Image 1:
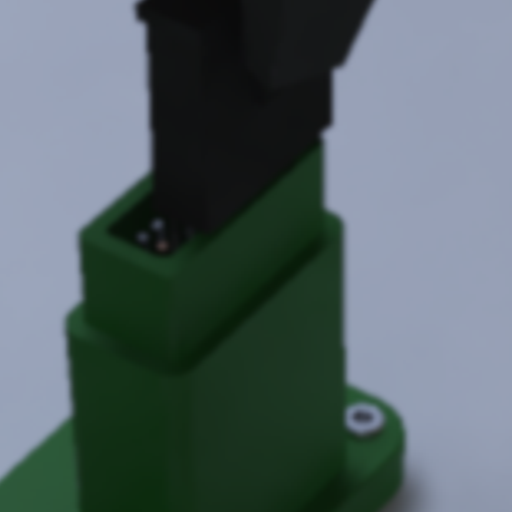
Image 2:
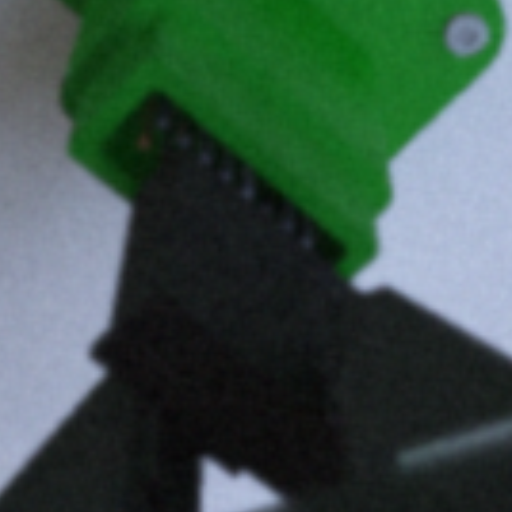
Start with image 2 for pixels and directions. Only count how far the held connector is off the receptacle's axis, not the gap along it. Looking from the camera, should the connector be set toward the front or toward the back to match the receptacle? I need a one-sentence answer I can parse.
It should be set toward the front.
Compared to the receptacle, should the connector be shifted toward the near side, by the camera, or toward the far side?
Toward the near side, 5 mm.
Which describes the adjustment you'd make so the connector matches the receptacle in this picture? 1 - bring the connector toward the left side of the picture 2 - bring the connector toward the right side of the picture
1
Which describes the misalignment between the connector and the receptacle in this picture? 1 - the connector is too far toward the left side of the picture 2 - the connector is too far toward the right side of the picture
2
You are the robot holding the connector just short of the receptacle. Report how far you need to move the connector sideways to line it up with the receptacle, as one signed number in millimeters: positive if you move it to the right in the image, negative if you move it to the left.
-2 mm
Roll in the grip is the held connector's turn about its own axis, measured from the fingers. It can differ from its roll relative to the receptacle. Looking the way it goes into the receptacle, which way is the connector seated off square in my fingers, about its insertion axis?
Counterclockwise
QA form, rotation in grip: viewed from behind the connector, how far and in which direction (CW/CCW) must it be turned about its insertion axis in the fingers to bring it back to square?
27° CW
